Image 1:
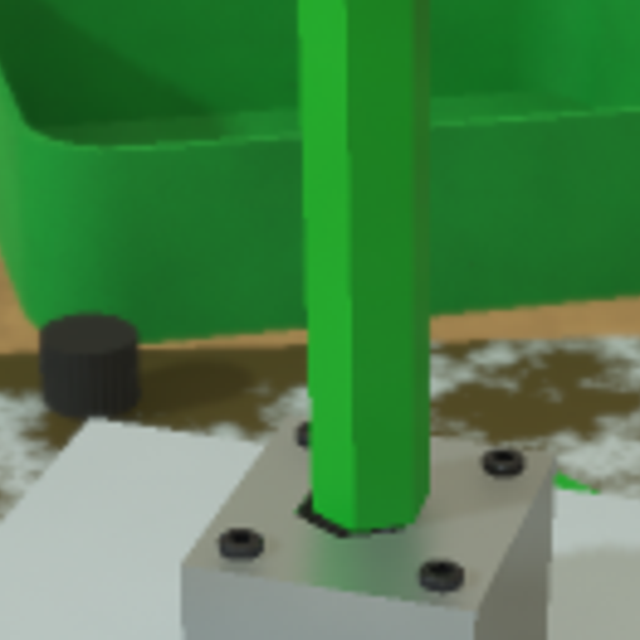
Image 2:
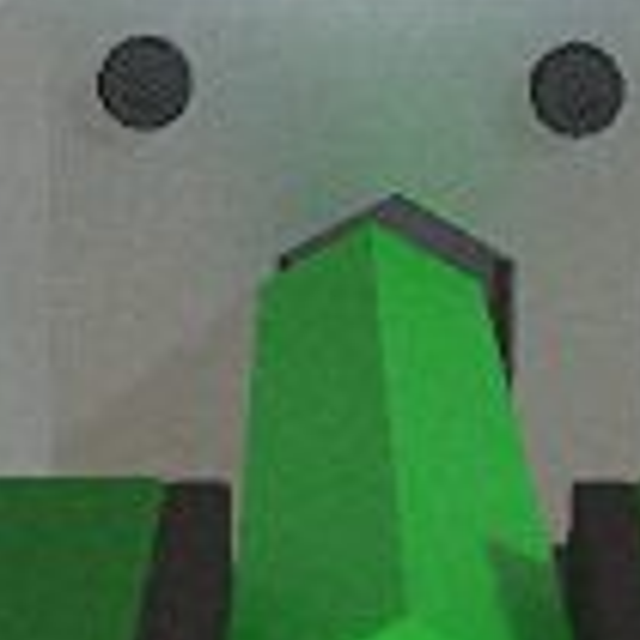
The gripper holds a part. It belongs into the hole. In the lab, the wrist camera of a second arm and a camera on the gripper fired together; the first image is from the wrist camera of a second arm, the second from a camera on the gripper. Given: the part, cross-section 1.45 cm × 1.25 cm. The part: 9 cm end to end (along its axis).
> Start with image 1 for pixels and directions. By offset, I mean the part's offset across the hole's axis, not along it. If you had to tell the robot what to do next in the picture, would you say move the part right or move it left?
I'd say move it left.
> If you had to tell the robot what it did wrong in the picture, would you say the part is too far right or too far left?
I'd say it's too far right.
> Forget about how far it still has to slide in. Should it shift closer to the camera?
Yes
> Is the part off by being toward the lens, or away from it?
Away from the lens, 0.6 mm.
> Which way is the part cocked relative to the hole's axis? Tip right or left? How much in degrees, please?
1° right
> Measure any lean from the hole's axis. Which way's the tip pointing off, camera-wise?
Away from the camera.
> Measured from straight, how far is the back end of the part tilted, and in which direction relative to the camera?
2°, toward the camera
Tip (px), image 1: (370, 502)
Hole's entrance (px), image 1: (357, 507)
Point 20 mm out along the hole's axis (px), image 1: (359, 356)
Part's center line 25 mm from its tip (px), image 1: (368, 314)
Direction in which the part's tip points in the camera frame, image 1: [-0.01, 0.82, 0.57]
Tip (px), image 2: (370, 346)
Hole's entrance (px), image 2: (394, 328)
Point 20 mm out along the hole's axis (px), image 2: (396, 407)
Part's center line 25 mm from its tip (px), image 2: (377, 435)
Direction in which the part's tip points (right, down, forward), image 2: [-0.02, -0.23, 0.97]
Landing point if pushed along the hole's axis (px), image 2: (370, 345)
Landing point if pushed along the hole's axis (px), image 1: (370, 505)
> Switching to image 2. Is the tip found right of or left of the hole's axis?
Left
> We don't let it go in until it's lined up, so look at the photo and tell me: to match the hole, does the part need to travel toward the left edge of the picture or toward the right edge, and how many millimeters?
Toward the right edge, 1.4 mm
